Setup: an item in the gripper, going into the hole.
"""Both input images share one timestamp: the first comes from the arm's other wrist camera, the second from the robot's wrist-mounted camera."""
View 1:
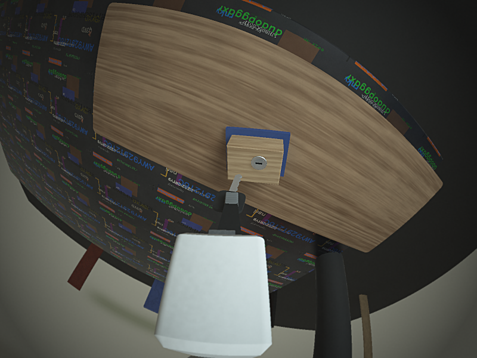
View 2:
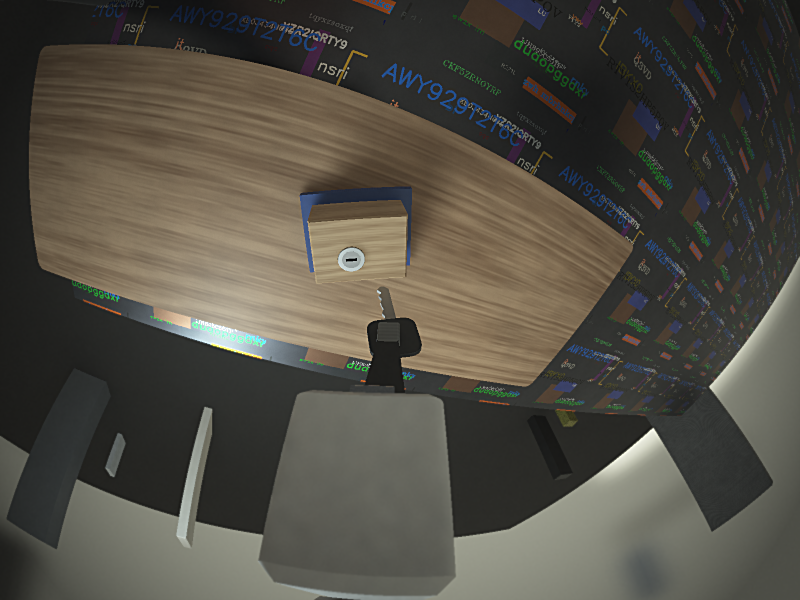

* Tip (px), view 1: [239, 175]
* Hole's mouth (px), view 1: [258, 163]
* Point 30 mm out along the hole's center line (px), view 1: [256, 177]
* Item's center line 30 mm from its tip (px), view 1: [233, 191]
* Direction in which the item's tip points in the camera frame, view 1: [0.20, -0.54, 0.81]
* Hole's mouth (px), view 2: [351, 259]
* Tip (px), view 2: [381, 287]
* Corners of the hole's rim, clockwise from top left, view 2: [345, 258], [357, 258], [357, 260], [345, 261]
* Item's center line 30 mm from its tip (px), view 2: [388, 317]
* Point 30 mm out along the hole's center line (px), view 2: [352, 281]
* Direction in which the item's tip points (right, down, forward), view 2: [-0.18, -0.61, 0.77]
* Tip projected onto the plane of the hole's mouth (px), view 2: [377, 262]
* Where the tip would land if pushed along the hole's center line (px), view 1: [243, 159]
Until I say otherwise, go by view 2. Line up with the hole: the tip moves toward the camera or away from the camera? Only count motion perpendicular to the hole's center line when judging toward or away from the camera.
Toward
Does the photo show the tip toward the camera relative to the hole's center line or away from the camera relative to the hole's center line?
Away
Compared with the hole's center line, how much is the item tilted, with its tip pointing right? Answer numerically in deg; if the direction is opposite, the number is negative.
-2
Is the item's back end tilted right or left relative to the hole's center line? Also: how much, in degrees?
Right, 2°
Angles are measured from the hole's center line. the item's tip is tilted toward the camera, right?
yes
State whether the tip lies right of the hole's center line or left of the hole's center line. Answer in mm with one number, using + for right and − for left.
19
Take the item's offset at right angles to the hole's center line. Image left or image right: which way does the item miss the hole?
Image right
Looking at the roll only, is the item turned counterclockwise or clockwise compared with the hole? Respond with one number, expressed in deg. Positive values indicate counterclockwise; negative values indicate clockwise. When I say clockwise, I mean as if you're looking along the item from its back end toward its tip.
0
